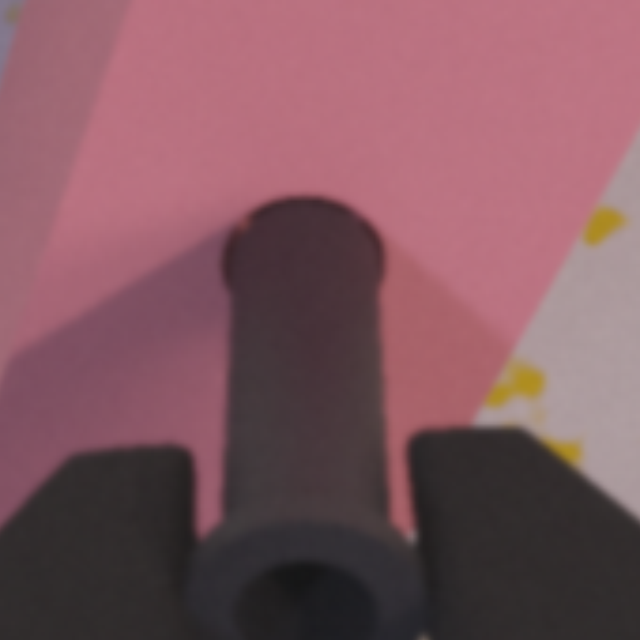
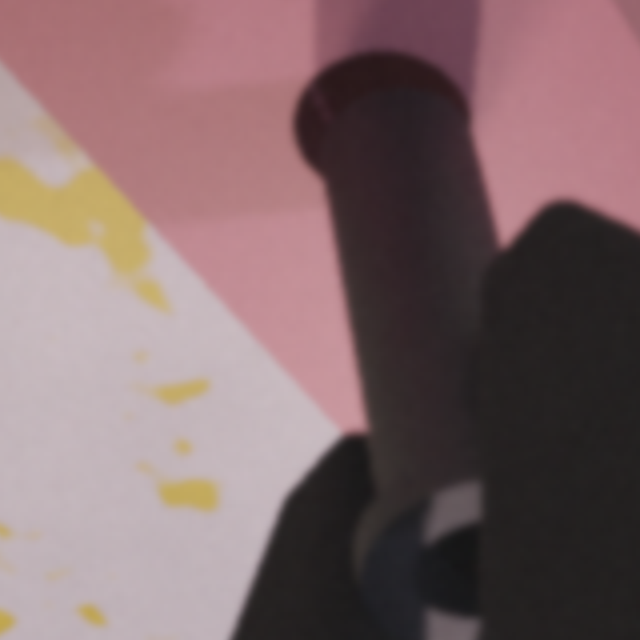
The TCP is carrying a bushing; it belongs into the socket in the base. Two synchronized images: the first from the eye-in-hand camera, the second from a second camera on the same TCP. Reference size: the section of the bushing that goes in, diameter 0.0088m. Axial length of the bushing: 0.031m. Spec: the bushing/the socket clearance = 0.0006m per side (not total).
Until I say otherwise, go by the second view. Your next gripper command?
Tilt the bushing's tail end 6° left, pivoting on its tip. Move the bushing 0.8 mm left and 0.7 mm toward the camera. Then slide it straight in.
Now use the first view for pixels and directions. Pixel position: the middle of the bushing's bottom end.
x=305, y=268
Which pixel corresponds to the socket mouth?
x=304, y=265
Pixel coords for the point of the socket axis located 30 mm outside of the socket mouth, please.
x=332, y=624
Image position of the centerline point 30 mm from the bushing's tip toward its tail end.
x=306, y=597
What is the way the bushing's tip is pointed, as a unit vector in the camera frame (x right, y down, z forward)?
[-0.05, -0.70, 0.72]
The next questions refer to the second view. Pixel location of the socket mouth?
x=382, y=127
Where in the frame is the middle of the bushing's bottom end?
x=398, y=154
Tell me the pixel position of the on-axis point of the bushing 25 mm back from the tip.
x=465, y=472
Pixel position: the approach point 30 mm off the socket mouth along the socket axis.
x=401, y=511
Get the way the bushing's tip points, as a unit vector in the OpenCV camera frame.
[-0.19, -0.76, 0.63]
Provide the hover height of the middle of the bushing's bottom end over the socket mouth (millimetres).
1.6 mm
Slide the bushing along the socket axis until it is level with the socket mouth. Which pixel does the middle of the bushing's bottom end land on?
x=397, y=136
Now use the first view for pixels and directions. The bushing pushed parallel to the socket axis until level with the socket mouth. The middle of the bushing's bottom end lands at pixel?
x=304, y=251
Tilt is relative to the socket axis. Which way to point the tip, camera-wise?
Toward the camera.
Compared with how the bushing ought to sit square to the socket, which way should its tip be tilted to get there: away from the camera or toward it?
Toward it
